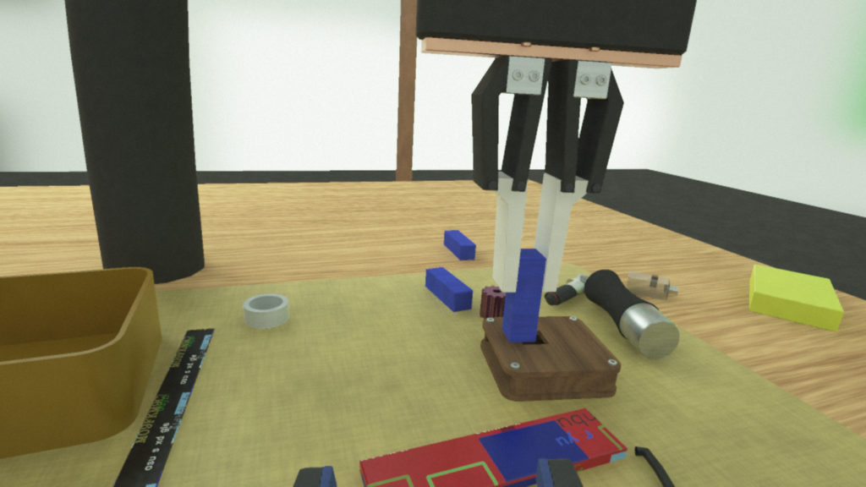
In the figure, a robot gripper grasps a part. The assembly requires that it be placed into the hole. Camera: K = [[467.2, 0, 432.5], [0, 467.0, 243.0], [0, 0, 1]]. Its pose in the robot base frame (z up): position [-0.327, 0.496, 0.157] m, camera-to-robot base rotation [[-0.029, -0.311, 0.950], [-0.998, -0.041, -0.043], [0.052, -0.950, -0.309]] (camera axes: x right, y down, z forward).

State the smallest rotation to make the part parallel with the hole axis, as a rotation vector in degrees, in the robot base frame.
[0, 0, 0]
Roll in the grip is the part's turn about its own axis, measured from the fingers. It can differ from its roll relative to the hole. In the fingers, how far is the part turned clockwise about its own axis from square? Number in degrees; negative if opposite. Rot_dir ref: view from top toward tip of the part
0
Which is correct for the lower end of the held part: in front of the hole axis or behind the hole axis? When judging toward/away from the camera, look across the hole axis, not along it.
in front
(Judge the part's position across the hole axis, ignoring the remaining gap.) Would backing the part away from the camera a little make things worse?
No
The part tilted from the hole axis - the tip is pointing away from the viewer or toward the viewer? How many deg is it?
0°
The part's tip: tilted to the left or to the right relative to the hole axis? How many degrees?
0°
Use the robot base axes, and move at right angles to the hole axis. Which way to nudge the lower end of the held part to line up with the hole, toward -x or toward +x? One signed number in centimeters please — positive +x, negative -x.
0.3
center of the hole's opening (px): (531, 337)
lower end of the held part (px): (518, 336)
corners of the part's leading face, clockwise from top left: (503, 330), (525, 330), (533, 341), (510, 342)
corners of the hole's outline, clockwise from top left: (514, 331), (539, 330), (549, 344), (523, 344)
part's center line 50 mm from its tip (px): (527, 257)
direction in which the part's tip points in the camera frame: [-0.05, 0.95, 0.31]
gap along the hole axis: 0.2 cm
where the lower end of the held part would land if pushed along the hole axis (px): (517, 339)
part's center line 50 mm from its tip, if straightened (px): (527, 257)
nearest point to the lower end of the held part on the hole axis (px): (532, 334)
